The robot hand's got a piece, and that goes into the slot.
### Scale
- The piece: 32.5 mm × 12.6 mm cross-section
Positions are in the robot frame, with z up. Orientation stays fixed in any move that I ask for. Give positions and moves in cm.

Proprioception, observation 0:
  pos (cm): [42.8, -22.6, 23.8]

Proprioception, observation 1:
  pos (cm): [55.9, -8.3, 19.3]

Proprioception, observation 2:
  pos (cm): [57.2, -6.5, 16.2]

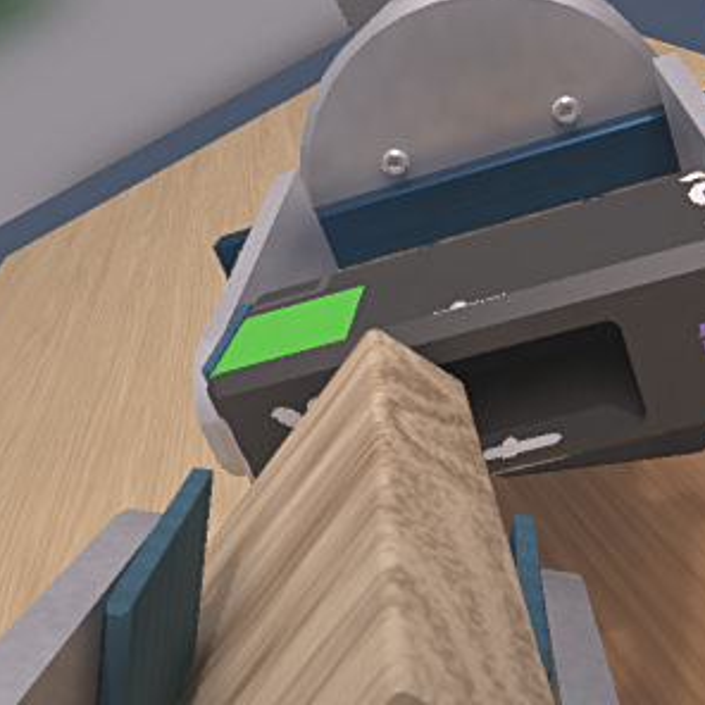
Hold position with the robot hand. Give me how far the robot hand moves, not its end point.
[0.0, 0.0, 0.0]
